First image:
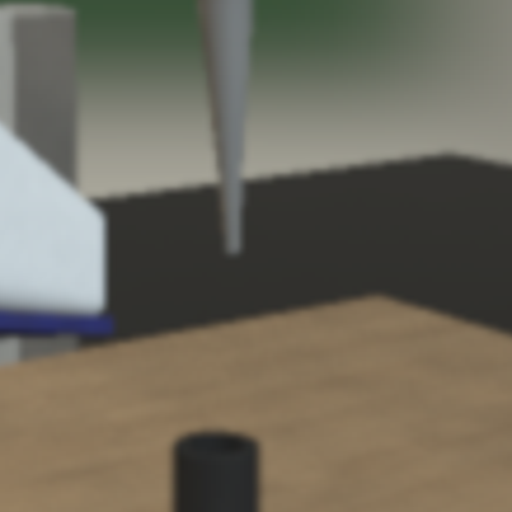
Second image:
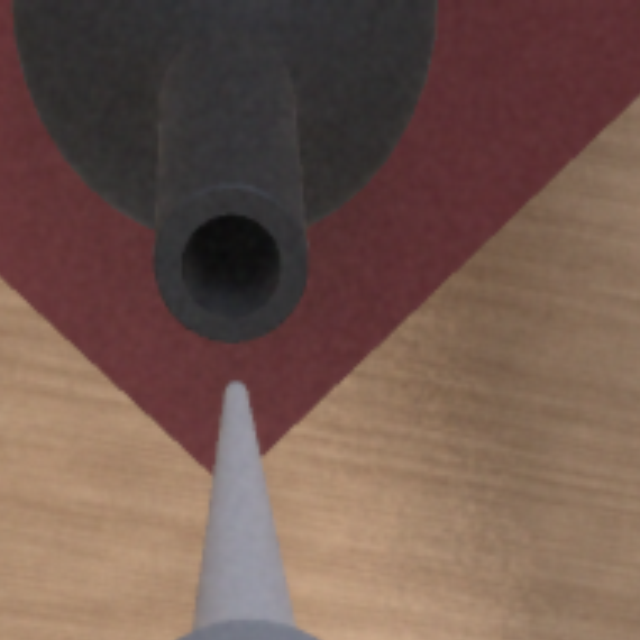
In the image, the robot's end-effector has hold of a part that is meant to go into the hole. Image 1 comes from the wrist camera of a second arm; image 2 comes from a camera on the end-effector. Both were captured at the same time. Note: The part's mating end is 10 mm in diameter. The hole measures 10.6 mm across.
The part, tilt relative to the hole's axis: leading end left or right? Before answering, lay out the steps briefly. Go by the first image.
Leading end at [232, 252]
30 mm back along its center line: [227, 81]
If it were straight, that would be at [235, 81]
The difference has a component of 8.0 px left
At about 5.84 px/mm, that's 8.0 / 5.84 = 1.4 mm
Its rear end leans asin(1.4 / 30) = 3° that way, so its leading end points right
=> Right
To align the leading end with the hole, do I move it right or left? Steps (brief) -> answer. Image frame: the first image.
Leading end at [232, 252], hole at [216, 443]
Gap along the axis ≈ 36.3 mm
Pushed straight in, it lands at [229, 447]
Its miss has a component of 12.5 px right
Scale that way ≈ 5.52 px/mm
Offset = 12.5 / 5.52 = 2.3 mm
=> Left
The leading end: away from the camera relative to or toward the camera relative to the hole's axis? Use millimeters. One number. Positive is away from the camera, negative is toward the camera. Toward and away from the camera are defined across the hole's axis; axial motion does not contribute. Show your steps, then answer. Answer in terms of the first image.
The first image: leading end at [232, 252], hole at [216, 443]
The second image: leading end at [235, 392], hole at [231, 266]
Let g be the gap along the axis, d the offset away from the first image's camera, and s the offset to the right in the first image
s ≈ 2.3 mm
In the first image it looks 33.6 mm out along the axis: 0.95 g + 0.33 d = 33.6
In the second image it looks 0.1 mm across the axis (right is positive): -0.76 d - 0.65 s = 0.1
Solving: g = 36.1 mm, d = -2.1 mm
=> -2.1
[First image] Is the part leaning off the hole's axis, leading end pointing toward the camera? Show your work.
If it were straight, the part would be seen about 77° from end-on
It's seen about 79° from end-on
Its rear end leans 79 - 77 = 2° away from the camera, so its leading end points toward the camera
=> Yes
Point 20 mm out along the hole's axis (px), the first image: [218, 338]
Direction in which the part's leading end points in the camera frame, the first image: [0.05, 0.98, 0.22]
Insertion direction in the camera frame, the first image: [0.01, 0.97, 0.25]
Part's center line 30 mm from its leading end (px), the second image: [242, 576]
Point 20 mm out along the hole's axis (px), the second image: [233, 349]
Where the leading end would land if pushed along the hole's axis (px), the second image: [231, 236]
